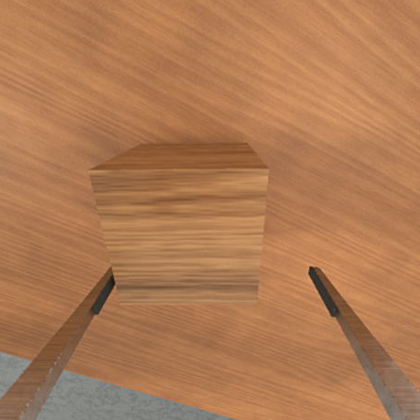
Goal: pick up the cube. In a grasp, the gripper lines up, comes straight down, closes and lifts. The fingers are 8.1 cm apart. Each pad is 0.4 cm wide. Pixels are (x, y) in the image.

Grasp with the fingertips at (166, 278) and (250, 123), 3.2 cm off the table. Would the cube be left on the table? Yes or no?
No
